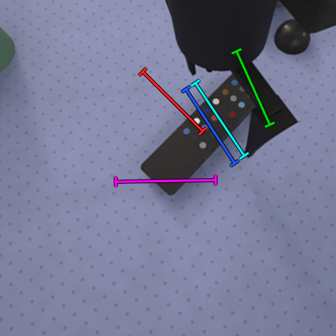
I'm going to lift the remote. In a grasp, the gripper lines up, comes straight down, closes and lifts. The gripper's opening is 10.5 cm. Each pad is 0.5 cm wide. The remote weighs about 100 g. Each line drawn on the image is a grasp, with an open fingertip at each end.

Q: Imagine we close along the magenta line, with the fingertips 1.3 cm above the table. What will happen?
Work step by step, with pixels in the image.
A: Open fingertips: (115, 181) and (215, 180)
Way in: clear.
The fingers overlap it by 0.4 cm from their tips.
They meet a corner or a slope.
That's too steep for friction to hold.
Answer: It slips out as the fingers close.
